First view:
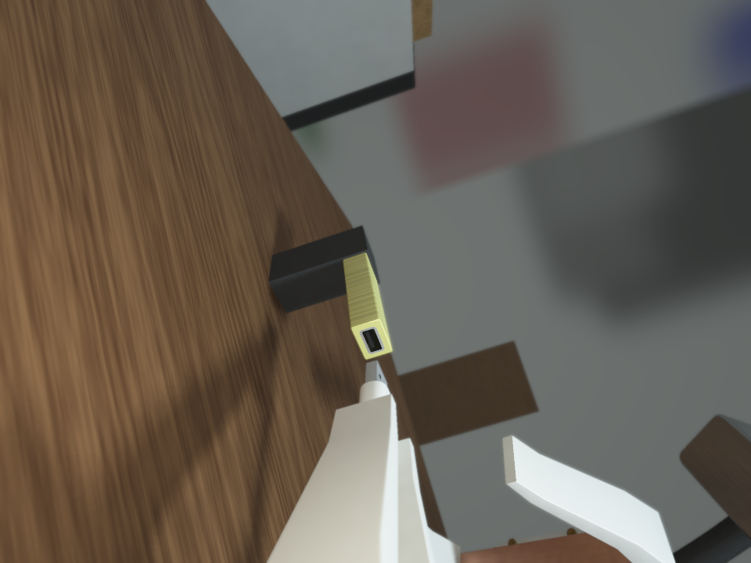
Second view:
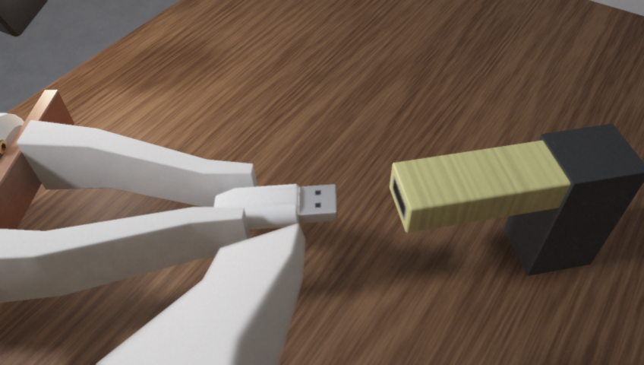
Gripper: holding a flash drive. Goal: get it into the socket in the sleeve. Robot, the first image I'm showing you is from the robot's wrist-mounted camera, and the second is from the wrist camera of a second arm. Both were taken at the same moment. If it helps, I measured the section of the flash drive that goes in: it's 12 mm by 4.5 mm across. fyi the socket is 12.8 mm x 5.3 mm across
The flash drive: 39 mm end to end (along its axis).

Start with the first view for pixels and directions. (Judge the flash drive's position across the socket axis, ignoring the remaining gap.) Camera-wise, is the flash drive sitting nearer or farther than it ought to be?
nearer
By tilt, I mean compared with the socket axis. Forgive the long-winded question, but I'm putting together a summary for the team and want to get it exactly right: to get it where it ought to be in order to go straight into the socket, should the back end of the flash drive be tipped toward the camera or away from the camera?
Away
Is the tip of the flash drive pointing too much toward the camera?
No
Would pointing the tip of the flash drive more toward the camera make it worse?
No
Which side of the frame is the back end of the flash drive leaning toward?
Left
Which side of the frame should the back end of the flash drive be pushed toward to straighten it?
Right
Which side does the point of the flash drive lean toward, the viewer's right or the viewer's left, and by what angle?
The viewer's right, 7°
